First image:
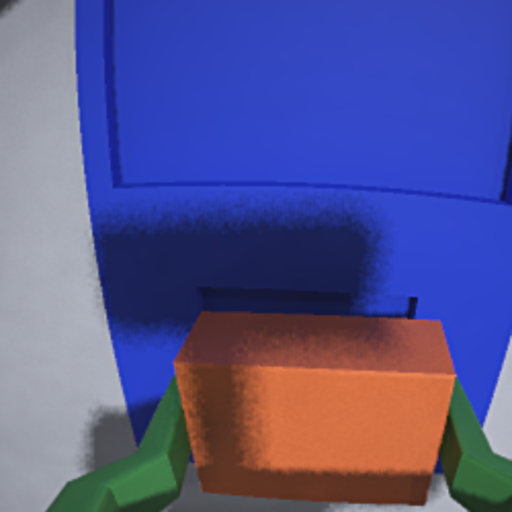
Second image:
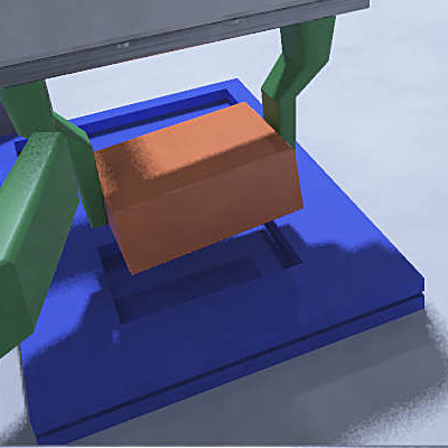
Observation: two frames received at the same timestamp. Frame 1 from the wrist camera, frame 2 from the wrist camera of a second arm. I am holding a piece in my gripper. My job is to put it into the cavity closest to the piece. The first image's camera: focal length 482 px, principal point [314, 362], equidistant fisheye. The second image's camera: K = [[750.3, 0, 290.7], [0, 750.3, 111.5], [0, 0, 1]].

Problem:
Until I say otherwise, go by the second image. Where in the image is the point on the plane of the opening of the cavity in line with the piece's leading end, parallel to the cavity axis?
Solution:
[206, 246]
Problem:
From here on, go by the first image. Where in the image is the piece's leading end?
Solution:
[319, 382]
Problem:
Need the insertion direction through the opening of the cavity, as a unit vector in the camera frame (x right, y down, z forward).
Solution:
[0.03, -0.56, 0.83]
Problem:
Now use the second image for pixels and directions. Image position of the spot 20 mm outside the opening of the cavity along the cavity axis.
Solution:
[187, 207]
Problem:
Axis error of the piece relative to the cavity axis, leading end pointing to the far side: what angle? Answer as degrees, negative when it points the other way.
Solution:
1
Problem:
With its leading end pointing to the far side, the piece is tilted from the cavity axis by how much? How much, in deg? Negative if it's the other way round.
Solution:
1
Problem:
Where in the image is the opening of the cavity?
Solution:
[196, 254]
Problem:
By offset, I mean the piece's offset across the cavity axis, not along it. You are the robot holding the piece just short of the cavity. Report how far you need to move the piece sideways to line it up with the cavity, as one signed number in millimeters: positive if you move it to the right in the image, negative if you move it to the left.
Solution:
-4.0 mm
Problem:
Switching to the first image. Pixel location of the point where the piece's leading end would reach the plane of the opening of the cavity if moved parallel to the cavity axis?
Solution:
[320, 351]
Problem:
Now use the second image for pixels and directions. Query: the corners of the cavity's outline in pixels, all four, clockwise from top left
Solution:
[97, 247], [257, 198], [303, 262], [120, 324]
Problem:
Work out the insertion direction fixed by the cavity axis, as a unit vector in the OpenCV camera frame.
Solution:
[0.09, 0.89, 0.45]
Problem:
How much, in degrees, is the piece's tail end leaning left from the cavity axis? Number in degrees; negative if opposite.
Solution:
3
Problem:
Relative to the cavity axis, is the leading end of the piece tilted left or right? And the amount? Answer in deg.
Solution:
3 degrees right
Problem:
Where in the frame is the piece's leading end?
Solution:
[200, 210]
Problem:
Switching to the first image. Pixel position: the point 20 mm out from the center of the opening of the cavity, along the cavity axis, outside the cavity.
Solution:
[300, 400]
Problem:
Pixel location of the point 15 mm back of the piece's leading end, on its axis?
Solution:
[314, 419]
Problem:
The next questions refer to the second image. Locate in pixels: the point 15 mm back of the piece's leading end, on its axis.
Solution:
[191, 174]
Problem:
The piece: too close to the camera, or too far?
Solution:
Too far
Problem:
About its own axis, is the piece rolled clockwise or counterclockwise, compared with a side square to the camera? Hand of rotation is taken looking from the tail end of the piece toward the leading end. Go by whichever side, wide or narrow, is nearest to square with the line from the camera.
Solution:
counterclockwise
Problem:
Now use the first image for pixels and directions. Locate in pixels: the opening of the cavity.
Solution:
[304, 358]
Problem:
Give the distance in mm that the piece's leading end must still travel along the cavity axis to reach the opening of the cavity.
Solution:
15.6 mm
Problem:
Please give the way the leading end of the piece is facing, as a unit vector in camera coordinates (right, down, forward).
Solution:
[0.08, -0.56, 0.82]
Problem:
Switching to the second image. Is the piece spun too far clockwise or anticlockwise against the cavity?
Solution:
anticlockwise
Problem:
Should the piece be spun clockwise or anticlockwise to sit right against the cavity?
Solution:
clockwise
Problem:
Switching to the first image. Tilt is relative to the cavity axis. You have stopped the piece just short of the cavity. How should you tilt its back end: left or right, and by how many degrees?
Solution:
Right, 3°
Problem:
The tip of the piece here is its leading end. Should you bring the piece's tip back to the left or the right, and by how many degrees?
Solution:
The left, 3°
